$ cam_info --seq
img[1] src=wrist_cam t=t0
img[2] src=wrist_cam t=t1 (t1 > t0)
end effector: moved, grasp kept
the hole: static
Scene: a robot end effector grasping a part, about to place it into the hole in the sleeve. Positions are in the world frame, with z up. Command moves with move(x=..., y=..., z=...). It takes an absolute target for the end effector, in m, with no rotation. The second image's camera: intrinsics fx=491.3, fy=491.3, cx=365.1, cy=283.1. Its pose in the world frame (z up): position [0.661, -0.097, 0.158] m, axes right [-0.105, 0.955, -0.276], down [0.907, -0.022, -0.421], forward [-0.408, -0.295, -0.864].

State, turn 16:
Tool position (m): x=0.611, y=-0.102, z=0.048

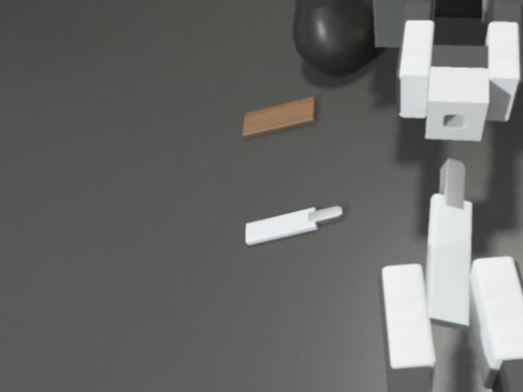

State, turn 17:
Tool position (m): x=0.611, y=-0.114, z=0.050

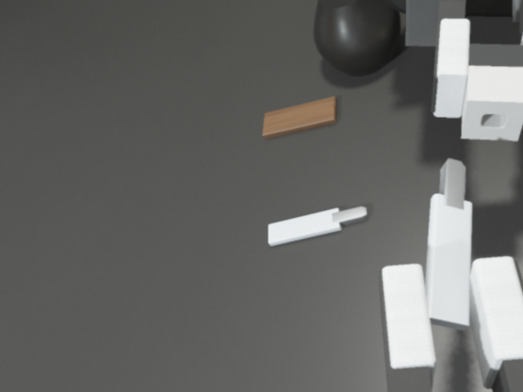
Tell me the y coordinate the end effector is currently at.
-0.114 m
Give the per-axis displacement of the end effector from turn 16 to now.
x=0.000, y=-0.012, z=0.002
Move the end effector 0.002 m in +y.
move(x=0.611, y=-0.112, z=0.050)
